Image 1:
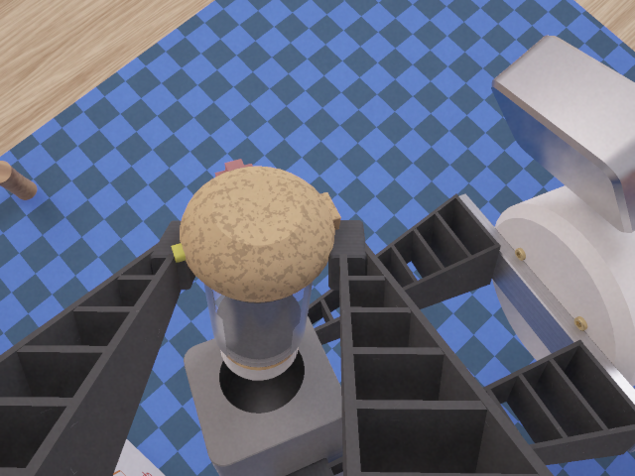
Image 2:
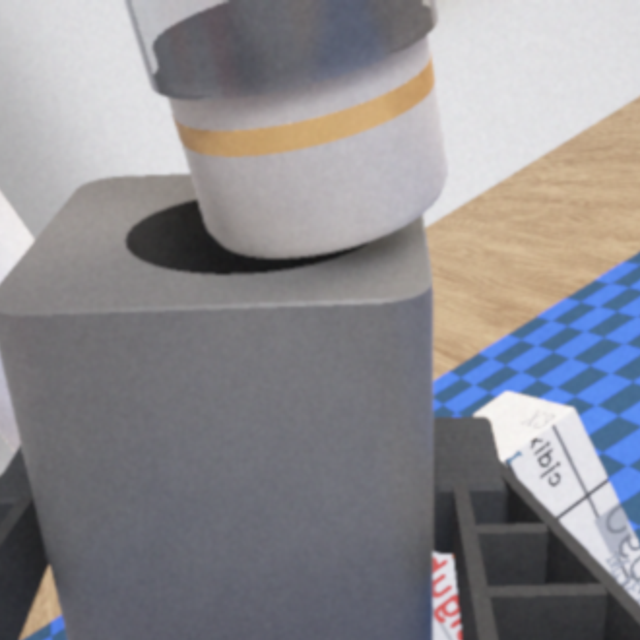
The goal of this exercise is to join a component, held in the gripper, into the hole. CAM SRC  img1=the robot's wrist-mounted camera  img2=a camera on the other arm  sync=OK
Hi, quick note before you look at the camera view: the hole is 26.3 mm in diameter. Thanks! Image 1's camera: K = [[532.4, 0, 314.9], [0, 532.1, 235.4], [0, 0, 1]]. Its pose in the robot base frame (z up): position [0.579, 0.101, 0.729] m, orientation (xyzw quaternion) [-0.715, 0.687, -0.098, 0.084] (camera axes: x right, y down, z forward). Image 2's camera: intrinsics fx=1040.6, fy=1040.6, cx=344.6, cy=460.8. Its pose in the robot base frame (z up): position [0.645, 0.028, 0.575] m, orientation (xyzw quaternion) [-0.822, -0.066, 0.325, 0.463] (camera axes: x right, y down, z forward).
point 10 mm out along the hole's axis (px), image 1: [257, 355]
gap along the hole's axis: 0.003 m
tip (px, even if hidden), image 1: [259, 343]
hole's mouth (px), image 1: [261, 371]

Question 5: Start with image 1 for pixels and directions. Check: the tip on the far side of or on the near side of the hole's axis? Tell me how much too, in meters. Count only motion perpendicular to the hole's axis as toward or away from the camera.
far side, 0.008 m

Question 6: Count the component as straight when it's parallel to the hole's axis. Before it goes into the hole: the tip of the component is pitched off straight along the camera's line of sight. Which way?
Away from the lens

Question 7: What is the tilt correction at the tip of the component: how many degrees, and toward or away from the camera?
8.6° toward the camera
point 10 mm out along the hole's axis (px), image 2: [245, 128]
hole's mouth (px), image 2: [254, 228]
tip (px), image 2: [327, 203]
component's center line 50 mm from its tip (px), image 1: [258, 259]
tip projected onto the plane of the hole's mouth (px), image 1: [260, 348]
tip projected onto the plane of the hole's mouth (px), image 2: [329, 232]
